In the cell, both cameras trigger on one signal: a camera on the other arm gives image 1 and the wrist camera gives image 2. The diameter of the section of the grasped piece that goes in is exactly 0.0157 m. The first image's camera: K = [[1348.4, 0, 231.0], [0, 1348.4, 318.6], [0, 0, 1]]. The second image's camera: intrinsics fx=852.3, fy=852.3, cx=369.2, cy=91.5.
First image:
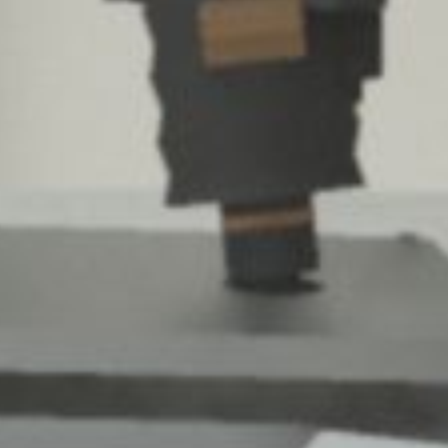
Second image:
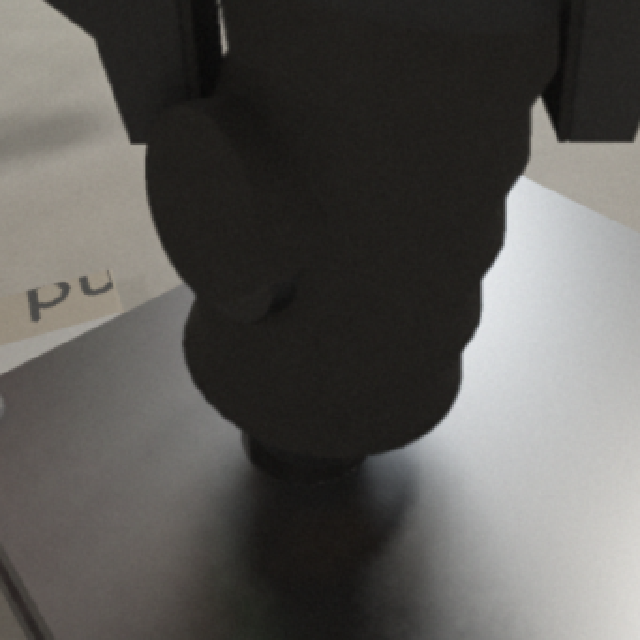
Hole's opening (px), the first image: (273, 284)
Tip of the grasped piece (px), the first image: (273, 275)
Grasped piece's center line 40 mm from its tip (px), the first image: (247, 29)
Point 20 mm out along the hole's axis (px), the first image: (278, 162)
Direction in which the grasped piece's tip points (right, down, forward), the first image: [0.11, 0.99, 0.10]
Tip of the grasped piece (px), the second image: (309, 419)
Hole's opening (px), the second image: (309, 427)
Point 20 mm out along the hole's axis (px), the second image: (303, 303)
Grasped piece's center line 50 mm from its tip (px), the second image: (382, 62)
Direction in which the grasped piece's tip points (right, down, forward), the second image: [-0.18, 0.89, 0.43]
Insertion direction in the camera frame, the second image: [0.01, 0.90, 0.44]
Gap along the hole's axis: 1.5 mm
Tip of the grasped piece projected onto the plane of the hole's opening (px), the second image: (310, 427)
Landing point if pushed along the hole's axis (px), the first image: (273, 284)
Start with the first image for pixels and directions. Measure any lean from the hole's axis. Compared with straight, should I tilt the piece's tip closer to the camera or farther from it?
Farther from the camera.
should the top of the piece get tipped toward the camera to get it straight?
yes
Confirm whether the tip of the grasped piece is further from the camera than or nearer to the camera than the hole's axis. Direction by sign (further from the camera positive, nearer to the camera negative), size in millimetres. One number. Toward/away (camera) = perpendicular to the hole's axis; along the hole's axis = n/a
0.0
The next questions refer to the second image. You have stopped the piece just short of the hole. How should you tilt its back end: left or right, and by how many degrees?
Left, 11°
